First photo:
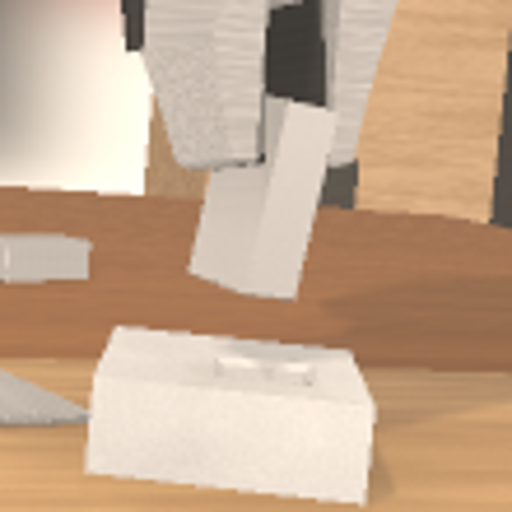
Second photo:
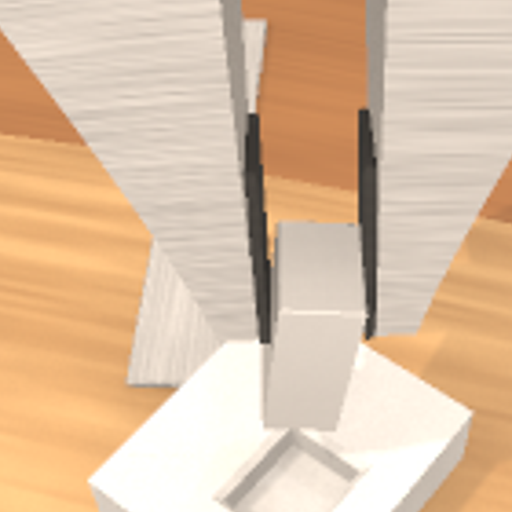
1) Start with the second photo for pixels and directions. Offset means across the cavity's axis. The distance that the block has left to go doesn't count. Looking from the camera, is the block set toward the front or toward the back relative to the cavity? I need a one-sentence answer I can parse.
It is set toward the back.
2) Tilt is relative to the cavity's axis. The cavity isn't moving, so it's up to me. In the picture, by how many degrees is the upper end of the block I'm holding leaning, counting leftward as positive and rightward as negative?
-6°
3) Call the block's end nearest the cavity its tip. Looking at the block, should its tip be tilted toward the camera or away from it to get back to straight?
toward
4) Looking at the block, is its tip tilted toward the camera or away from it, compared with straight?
away
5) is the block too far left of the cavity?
no
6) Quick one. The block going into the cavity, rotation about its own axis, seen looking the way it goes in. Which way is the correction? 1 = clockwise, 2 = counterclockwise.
1
